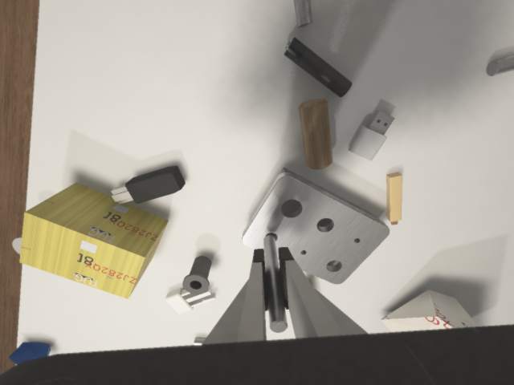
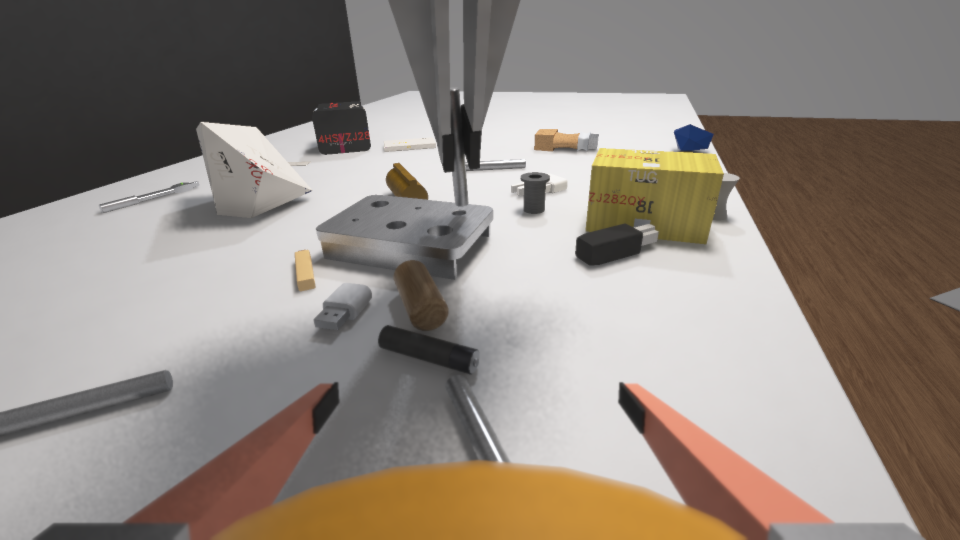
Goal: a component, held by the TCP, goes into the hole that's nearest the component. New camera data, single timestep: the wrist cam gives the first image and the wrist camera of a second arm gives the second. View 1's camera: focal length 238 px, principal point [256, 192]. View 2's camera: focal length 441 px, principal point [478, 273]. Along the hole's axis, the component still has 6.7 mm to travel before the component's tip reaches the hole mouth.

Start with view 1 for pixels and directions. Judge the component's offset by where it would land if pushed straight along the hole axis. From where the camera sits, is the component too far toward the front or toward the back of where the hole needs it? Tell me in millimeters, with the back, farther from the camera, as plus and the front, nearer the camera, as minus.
-3.5 mm
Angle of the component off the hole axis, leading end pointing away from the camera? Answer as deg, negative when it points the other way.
0
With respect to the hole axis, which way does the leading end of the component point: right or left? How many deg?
Left, 2 deg
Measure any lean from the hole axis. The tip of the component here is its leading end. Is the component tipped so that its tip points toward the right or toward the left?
Its tip points toward the left.
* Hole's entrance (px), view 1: [271, 238]
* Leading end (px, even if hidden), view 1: [269, 239]
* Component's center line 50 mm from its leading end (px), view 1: [275, 297]
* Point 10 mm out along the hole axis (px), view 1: [271, 246]
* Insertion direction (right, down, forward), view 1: [0.02, -0.44, 0.90]
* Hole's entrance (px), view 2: [458, 212]
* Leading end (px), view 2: [461, 204]
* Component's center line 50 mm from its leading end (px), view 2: [454, 121]
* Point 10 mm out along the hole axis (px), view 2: [458, 197]
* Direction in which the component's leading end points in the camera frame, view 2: [0.07, 0.86, 0.50]
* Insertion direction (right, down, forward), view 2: [0.03, 0.87, 0.49]
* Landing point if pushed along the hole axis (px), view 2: [462, 214]
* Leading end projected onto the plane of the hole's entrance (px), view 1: [268, 234]
